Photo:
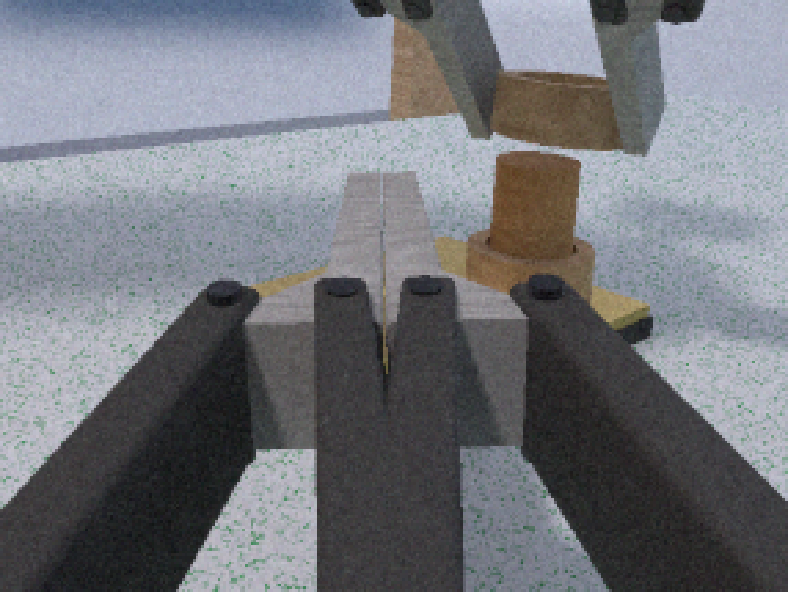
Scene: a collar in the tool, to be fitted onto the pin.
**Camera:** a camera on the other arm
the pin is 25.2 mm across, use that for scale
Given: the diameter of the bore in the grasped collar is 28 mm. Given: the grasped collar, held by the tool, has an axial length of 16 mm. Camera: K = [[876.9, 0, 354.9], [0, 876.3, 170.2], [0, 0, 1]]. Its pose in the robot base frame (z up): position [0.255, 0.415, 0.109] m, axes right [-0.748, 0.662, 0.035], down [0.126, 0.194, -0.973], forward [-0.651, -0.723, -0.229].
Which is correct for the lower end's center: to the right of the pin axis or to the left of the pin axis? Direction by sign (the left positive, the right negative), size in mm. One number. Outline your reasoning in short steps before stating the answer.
Lower end at (560, 136), pin at (538, 160)
Gap along the axis ≈ 10.4 mm
Pushed straight on, it lands at (557, 172)
Its miss has a component of 19.7 px to the right
Scale that way ≈ 3.51 px/mm
Offset = 19.7 / 3.51 = 5.6 mm
Answer: -5.6
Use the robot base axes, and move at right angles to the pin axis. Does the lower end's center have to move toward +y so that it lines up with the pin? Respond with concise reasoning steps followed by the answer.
Move to the right ≈ -5.6 mm, along [-0.58, 0.82, 0.00]
Move away from the viewer ≈ 14.8 mm, along [-0.82, -0.58, 0.00]
y: -5.6 × 0.82 + 14.8 × -0.58 = -13.2 mm
Answer: No
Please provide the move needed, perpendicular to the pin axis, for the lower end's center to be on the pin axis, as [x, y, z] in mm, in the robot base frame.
[-8.8, -13.1, 0.0]
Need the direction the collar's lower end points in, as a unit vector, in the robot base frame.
[0.04, -0.02, -1.00]
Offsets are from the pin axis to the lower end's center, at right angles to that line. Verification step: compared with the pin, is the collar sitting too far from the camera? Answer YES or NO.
NO
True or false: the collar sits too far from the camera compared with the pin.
False
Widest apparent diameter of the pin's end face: 85 px
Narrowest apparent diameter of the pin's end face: 17 px
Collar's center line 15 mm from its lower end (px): (567, 83)
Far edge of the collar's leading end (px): (560, 126)
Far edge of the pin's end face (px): (539, 152)
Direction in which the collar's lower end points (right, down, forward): [-0.08, 0.97, 0.22]
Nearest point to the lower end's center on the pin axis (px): (541, 126)
